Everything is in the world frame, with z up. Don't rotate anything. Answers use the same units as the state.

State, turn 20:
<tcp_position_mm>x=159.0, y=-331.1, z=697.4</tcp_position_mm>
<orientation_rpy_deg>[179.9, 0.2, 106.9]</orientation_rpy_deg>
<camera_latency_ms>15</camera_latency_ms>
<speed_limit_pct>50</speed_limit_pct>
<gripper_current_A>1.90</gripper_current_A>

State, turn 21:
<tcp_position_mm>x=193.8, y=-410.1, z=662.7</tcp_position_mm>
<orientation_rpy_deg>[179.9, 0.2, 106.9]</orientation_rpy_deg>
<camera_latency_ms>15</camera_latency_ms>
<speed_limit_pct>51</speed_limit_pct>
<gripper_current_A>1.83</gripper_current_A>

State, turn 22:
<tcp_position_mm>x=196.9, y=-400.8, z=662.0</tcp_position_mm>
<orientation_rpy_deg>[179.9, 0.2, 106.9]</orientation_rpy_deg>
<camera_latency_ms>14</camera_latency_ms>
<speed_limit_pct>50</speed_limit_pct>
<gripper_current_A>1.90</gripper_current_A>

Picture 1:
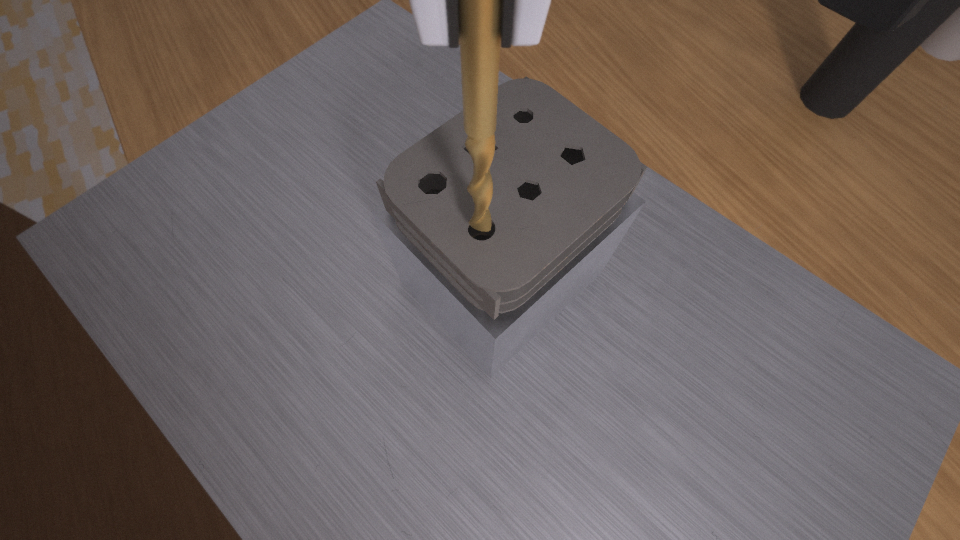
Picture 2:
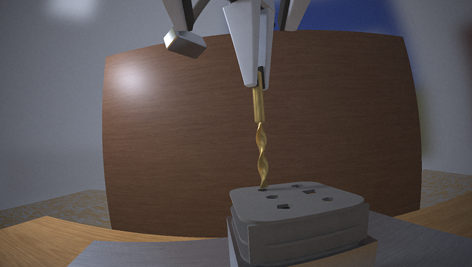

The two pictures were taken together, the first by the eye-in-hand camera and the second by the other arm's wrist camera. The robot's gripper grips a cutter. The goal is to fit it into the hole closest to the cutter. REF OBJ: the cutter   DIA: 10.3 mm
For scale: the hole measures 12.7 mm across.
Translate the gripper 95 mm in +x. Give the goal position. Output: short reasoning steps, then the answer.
Now at x=196.9, y=-400.8, z=662.0
Move by x=95.0, y=0.0, z=0.0
x: 196.9 + 95.0 = 291.9
y: -400.8 + 0.0 = -400.8
z: 662.0 + 0.0 = 662.0
Answer: x=291.9, y=-400.8, z=662.0

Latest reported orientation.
[179.9, 0.2, 106.9]
